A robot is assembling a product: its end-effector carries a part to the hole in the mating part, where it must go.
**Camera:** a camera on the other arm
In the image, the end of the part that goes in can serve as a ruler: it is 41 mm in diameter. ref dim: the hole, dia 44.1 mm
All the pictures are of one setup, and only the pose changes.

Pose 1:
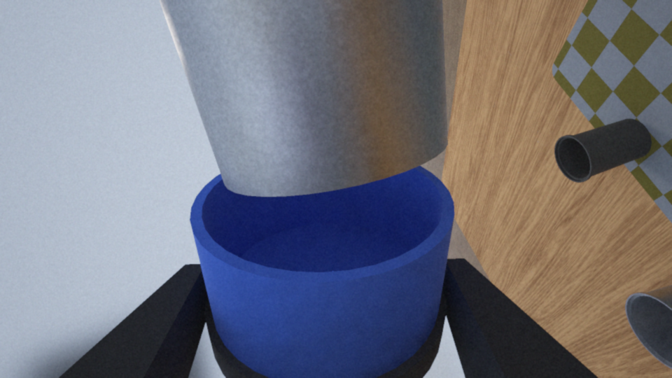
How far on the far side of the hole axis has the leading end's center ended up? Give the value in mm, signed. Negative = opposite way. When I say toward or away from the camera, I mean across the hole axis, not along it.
2.7
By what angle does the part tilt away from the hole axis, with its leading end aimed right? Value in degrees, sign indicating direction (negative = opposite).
10
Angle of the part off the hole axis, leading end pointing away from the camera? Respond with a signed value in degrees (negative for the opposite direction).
-10
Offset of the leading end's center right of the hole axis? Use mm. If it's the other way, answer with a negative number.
2.3
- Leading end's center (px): [334, 155]
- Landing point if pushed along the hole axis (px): [334, 186]

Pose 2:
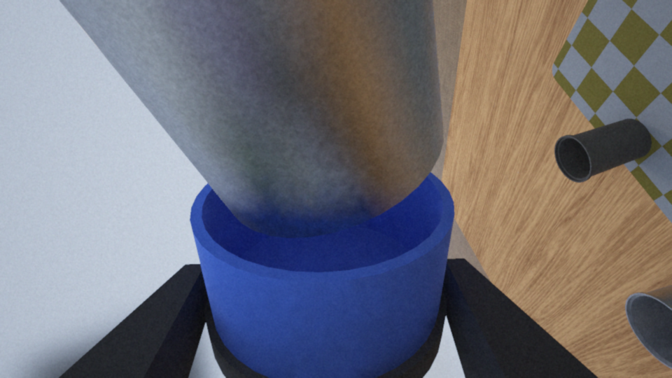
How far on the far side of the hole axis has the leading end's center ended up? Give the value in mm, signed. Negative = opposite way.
2.0
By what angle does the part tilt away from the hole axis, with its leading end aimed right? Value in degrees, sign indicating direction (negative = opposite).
17
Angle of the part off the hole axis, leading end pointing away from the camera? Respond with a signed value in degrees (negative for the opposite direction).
12
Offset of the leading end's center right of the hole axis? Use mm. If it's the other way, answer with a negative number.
1.3
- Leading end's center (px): [328, 150]
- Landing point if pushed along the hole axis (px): [329, 188]

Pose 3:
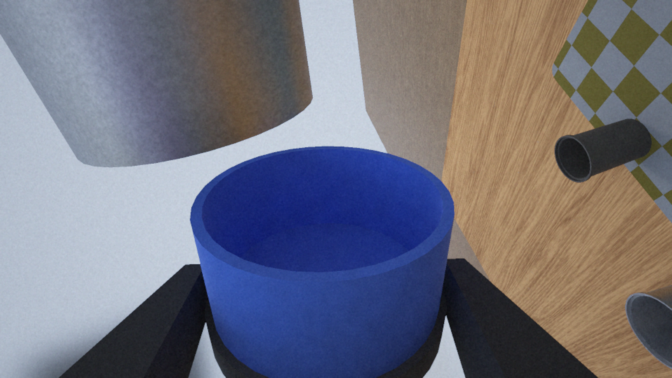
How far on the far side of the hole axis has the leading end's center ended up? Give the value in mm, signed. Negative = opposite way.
8.6
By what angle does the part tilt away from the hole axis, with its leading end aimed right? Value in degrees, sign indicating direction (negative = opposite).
8
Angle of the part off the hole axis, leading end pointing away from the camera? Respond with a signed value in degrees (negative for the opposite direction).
-2
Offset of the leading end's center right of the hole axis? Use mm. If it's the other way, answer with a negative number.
-20.3
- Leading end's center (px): [202, 116]
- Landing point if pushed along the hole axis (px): [215, 184]

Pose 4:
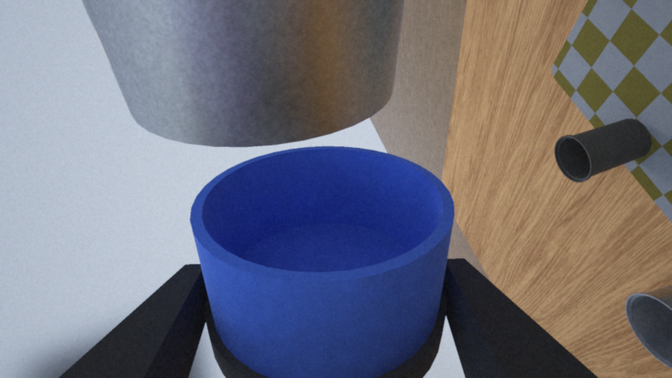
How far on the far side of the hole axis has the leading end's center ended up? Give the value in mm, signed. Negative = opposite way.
1.0
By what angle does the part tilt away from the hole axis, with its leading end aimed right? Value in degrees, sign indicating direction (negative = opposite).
1
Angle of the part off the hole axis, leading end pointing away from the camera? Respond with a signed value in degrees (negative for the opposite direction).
7
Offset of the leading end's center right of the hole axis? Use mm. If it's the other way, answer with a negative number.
-8.6
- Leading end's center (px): [266, 85]
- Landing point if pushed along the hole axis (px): [277, 194]

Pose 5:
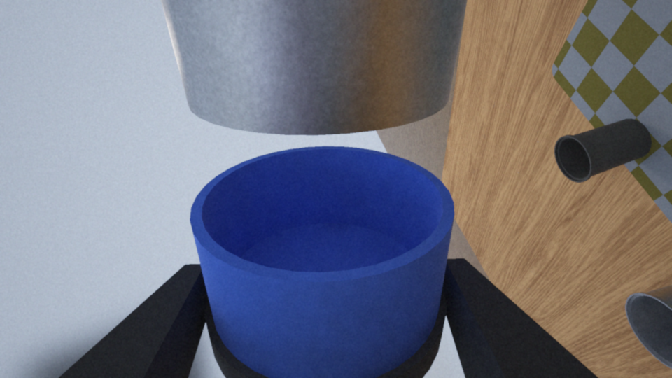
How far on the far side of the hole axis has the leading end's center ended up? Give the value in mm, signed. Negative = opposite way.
0.0
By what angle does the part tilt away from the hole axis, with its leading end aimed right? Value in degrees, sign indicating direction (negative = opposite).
0
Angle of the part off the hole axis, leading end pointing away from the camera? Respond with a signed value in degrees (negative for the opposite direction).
0
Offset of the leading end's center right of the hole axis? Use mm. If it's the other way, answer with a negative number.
0.0
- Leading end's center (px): [319, 91]
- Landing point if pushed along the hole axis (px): [323, 193]

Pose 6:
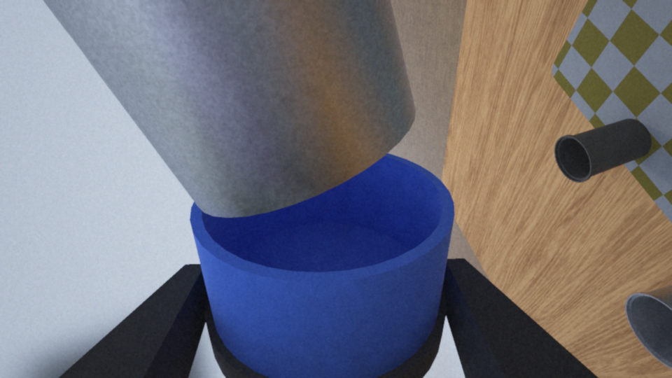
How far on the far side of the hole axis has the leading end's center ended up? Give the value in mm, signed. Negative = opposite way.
0.8
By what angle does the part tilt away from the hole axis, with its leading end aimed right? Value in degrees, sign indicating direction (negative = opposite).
20
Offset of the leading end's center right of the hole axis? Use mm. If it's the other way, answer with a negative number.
-3.4
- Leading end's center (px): [302, 145]
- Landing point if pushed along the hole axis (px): [305, 192]

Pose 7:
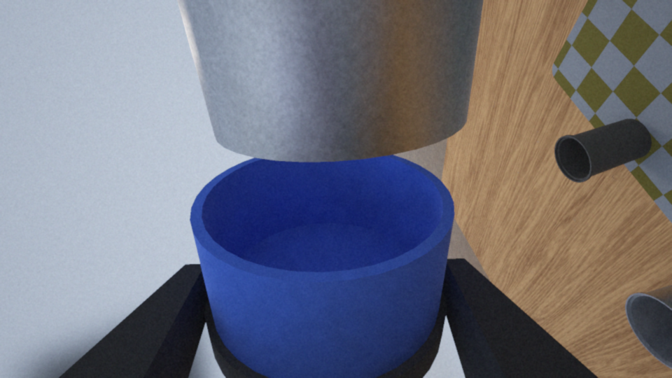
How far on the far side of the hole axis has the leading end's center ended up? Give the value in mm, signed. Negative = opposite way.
-0.4
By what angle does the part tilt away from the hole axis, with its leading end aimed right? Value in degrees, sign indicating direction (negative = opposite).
3
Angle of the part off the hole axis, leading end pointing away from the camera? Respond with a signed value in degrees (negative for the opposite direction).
-3
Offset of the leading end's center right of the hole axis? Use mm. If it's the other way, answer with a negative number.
3.2
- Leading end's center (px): [339, 117]
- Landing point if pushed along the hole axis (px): [339, 194]
